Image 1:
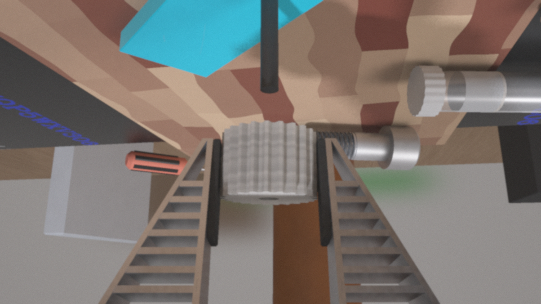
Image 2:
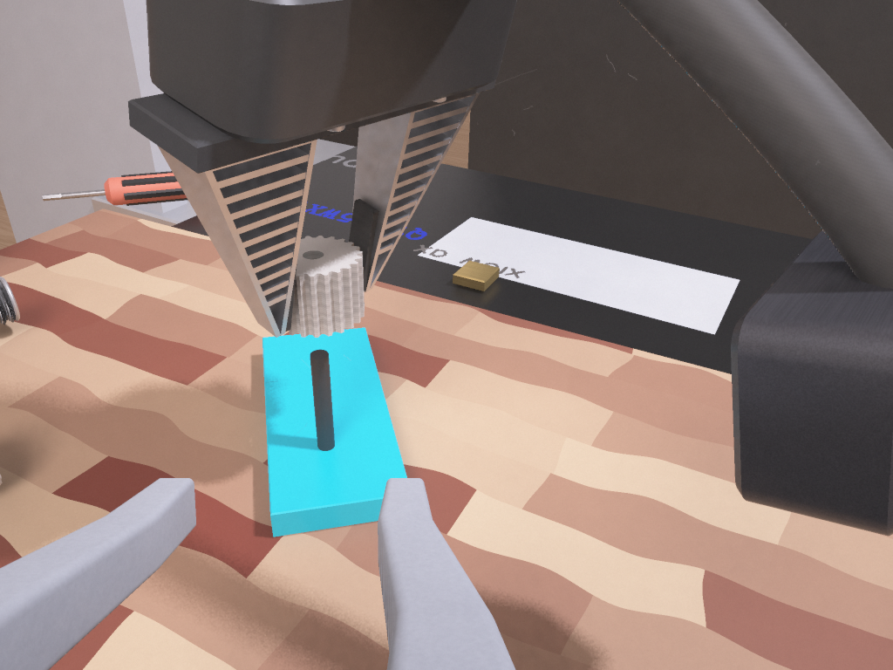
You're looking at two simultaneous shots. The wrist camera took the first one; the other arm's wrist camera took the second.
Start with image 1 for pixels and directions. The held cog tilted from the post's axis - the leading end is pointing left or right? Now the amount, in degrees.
right, 1 degree
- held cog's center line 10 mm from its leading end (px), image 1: [269, 169]
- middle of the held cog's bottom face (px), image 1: [269, 135]
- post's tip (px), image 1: [269, 90]
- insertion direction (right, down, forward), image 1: [0.00, -0.97, 0.26]
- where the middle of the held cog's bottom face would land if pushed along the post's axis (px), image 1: [269, 89]
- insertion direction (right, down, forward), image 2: [-0.03, 0.85, 0.52]
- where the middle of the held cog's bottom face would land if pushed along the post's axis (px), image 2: [320, 355]
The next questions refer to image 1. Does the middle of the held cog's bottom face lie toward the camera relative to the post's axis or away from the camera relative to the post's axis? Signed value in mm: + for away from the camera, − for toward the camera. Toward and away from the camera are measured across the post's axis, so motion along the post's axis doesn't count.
-0.6
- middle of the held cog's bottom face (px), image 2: [317, 313]
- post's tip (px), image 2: [319, 354]
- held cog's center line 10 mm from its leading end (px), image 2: [315, 282]
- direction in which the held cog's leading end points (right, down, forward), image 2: [-0.02, 0.86, 0.51]
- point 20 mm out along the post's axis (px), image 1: [269, 154]
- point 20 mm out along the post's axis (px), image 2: [314, 295]
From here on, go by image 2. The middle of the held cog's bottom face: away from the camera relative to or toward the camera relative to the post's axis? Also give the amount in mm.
toward, 0.4 mm
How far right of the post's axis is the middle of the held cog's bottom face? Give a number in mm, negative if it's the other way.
0.4
